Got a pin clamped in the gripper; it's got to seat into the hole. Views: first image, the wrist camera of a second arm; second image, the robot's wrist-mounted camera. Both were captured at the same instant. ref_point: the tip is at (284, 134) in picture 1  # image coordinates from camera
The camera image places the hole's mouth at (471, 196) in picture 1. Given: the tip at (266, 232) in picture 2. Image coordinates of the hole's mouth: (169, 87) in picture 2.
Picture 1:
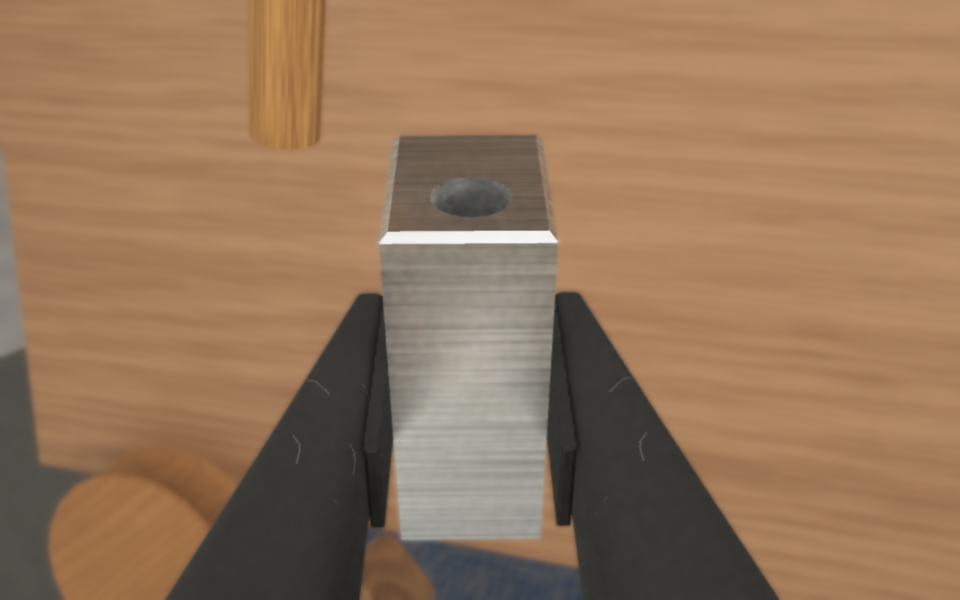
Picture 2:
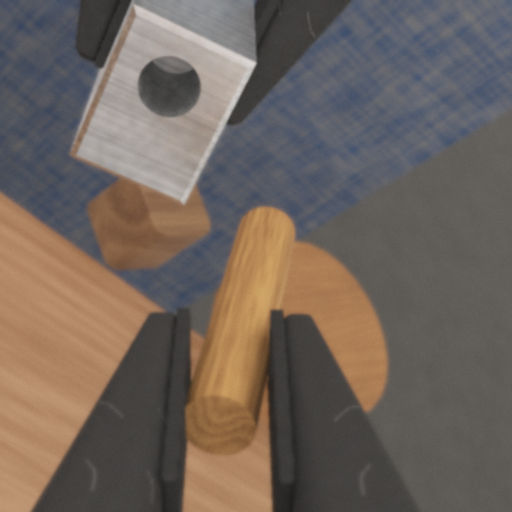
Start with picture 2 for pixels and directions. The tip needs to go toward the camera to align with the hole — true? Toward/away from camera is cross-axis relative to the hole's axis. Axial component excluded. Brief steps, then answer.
Picture 2: tip at (266, 232), hole at (169, 87)
Picture 1: tip at (284, 134), hole at (471, 196)
Let g be the gap along the axis, d the offset away from picture 2's camera, and s the offset to the right in picture 2
s ≈ 15.3 mm
In picture 2 it looks 18.7 mm out along the axis: 0.35 g + 0.93 d - 0.14 s = 18.7
In picture 1 it looks 7.7 mm out along the axis: 0.87 g + 0.45 d - 0.2 s = 7.7
Solving: g = 1.0 mm, d = 22.0 mm
Answer: yes

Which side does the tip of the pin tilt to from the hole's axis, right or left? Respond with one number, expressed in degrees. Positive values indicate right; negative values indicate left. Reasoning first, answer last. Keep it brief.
Tip at (266, 232)
30 mm back along its center line: (239, 340)
If it were straight, that would be at (272, 342)
The difference has a component of 32.6 px left
At about 7.75 px/mm, that's 32.6 / 7.75 = 4.2 mm
Its rear end leans asin(4.2 / 30) = 8° that way, so its tip points right
Answer: 8
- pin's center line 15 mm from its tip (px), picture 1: (286, 13)
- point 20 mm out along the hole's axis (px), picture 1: (470, 19)
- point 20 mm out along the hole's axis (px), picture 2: (159, 142)
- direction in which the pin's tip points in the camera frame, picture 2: [0.16, -0.54, 0.83]
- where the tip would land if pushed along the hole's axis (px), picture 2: (266, 230)
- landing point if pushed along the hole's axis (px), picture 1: (285, 140)

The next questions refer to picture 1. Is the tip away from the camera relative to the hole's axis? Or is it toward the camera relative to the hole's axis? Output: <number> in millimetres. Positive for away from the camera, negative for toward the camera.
16.9
